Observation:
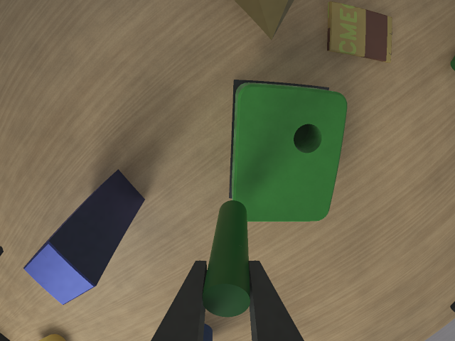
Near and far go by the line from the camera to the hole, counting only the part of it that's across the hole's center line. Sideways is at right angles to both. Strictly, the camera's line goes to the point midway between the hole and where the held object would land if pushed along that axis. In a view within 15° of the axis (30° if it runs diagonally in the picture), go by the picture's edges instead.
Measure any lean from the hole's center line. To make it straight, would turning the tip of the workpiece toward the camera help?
Yes
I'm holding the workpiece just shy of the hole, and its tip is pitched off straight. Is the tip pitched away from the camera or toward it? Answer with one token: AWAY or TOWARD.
AWAY
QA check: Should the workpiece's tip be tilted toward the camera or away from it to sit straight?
The tip should be tilted 7° toward the camera.
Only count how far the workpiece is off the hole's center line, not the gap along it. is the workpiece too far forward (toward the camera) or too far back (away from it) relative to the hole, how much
too far back, 13.4 mm
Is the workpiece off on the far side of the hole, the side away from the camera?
Yes
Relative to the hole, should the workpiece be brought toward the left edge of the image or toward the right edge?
It should be brought toward the right edge.
